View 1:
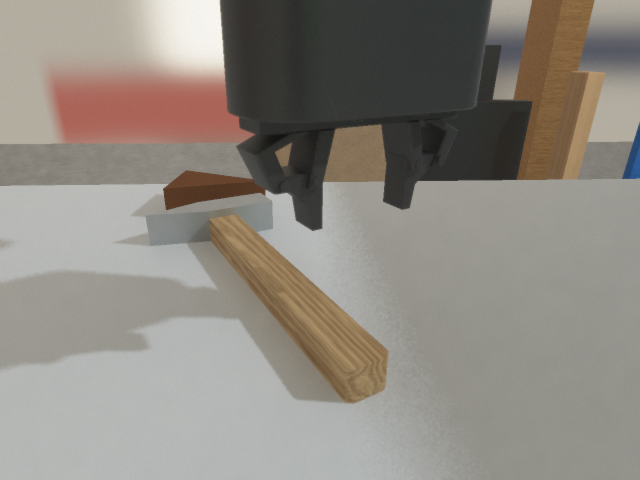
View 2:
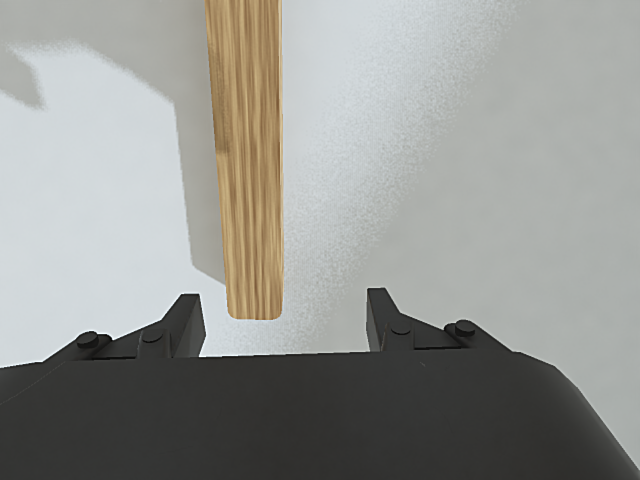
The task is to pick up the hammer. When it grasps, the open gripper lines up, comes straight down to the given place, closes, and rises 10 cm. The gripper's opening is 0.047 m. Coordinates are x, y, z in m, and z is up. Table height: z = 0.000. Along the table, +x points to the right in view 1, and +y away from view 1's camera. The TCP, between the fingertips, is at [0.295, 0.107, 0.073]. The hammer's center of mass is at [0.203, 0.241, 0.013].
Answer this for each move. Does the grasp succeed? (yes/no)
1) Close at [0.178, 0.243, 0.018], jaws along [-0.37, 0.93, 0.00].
yes
